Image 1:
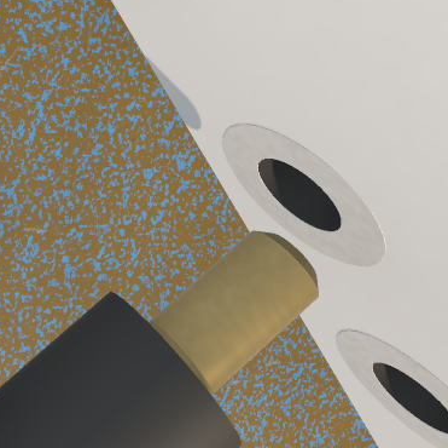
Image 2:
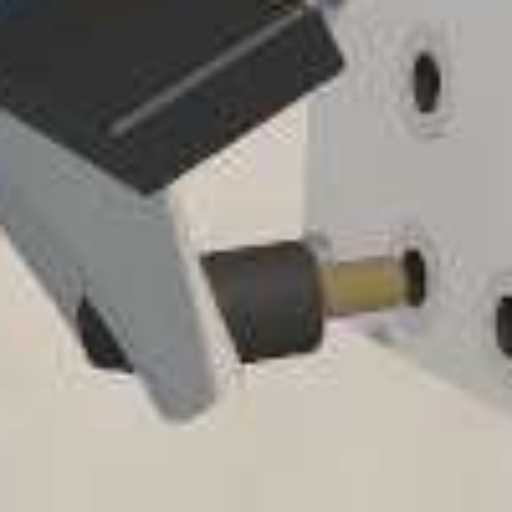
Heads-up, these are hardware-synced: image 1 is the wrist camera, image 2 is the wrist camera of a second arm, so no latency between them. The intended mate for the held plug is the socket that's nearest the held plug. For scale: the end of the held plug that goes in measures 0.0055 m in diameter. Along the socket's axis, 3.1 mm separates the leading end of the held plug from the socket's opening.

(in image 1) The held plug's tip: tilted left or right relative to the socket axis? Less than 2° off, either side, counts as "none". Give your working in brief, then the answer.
Tip at (291, 256)
10 mm back along its center line: (182, 355)
If it were straight, that would be at (190, 361)
The difference has a component of 9.9 px left
At about 17.72 px/mm, that's 9.9 / 17.72 = 0.6 mm
Its back end leans asin(0.6 / 10) = 3° that way, so its tip points right
So: Right

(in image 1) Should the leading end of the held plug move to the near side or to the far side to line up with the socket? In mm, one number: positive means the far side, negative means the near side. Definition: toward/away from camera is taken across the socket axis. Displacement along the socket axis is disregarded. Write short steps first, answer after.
Image 1: tip at (291, 256), socket at (298, 194)
Image 2: tip at (398, 280), socket at (413, 278)
Let g be the gap along the axis, d the offset away from image 1's camera, and s the offset to the right in image 1
s ≈ 2.3 mm
In image 1 it looks 3.4 mm out along the axis: 0.91 g + 0.42 d - 0.01 s = 3.4
In image 2 it looks 0.1 mm across the axis (down is positive): 0.87 d - 0.48 s = 0.1
Solving: g = 3.1 mm, d = 1.4 mm
So: -1.4

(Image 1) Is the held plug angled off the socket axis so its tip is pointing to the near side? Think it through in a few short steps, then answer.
If it were straight, the held plug would be seen about 68° from end-on
It's seen about 72° from end-on
Its back end leans 72 - 68 = 4° to the far side, so its tip points to the near side
So: Yes

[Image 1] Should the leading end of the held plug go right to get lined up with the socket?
No
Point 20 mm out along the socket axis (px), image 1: (88, 405)
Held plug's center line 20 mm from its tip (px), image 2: (217, 310)
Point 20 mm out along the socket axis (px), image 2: (234, 289)
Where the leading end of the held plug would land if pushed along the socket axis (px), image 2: (425, 278)
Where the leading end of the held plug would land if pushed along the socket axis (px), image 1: (321, 225)

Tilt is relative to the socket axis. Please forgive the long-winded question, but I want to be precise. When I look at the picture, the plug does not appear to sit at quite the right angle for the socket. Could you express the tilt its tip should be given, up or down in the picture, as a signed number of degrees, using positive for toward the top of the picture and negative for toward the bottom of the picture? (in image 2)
-5°

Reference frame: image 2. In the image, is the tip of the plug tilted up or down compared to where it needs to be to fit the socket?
up
